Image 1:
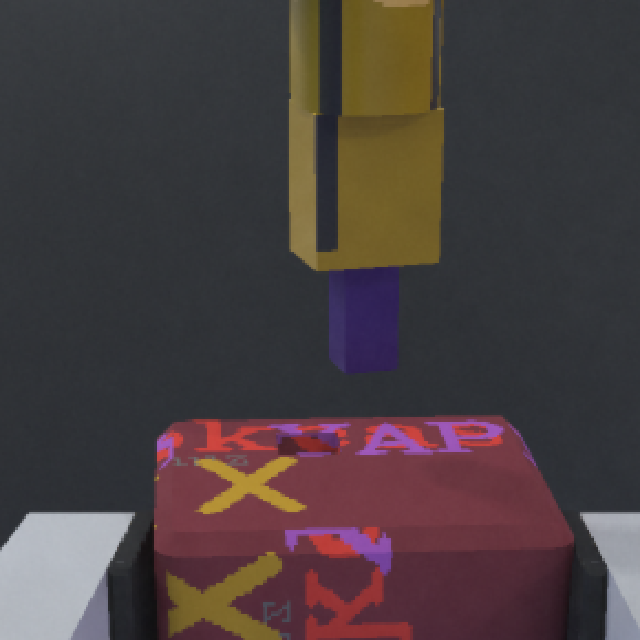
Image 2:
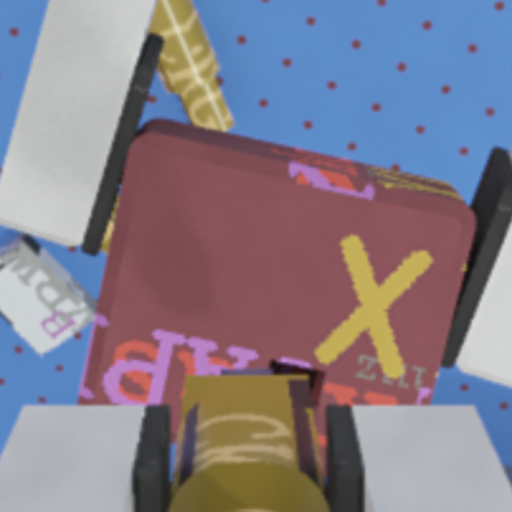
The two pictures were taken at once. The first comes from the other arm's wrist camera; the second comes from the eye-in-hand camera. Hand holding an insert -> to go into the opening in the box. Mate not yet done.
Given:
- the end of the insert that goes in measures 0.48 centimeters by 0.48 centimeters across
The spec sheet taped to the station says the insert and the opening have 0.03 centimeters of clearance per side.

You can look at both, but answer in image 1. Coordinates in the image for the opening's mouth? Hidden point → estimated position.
[308, 442]
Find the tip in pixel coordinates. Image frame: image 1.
[362, 364]
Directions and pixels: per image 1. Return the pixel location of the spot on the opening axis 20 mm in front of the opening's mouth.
[308, 217]
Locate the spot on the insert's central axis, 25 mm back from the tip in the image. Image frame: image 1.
[365, 65]
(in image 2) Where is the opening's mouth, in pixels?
[291, 392]
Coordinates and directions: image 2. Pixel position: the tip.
[246, 393]
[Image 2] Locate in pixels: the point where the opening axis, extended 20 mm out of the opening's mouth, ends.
[296, 445]
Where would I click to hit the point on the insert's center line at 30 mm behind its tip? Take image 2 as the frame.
[247, 483]
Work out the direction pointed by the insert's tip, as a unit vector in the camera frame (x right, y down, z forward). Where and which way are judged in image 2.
[0.01, -0.29, 0.96]
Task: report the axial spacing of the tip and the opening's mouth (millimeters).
7.4 mm
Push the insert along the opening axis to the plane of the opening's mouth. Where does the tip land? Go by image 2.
[246, 375]
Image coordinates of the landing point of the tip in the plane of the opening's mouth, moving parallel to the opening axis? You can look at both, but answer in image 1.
[361, 444]
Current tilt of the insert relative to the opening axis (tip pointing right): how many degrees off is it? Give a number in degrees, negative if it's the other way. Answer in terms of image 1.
0
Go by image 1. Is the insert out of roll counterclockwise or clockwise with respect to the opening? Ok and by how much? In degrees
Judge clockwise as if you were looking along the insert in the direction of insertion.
Counterclockwise, 13°
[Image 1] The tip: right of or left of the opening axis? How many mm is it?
Right, 4.7 mm
